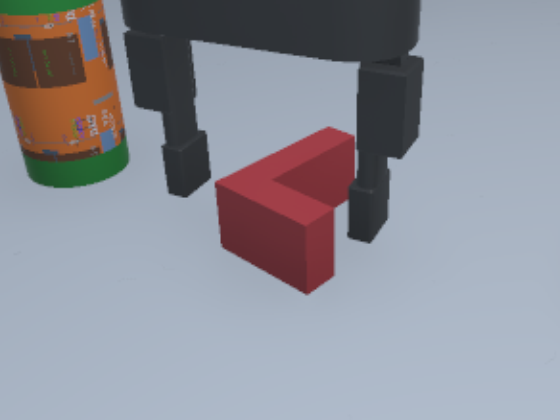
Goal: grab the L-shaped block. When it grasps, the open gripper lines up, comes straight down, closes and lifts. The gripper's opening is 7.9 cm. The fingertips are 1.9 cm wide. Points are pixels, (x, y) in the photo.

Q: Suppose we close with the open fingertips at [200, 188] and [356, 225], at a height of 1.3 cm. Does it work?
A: Yes
